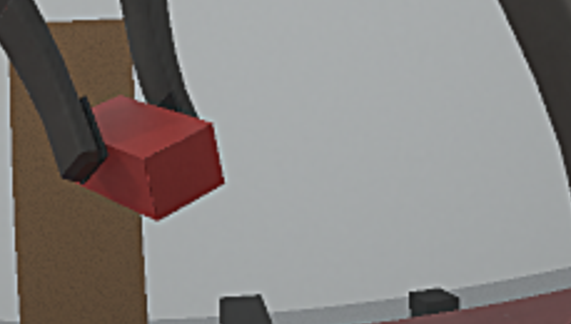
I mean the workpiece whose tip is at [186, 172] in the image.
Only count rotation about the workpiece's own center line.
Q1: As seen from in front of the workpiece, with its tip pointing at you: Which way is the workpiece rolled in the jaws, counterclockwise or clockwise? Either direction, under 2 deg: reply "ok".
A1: counterclockwise
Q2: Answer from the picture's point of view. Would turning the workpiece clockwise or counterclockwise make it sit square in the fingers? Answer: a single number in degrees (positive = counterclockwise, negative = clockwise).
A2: -18
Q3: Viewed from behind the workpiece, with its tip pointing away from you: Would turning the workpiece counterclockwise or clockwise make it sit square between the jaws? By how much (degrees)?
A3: 18 deg counterclockwise
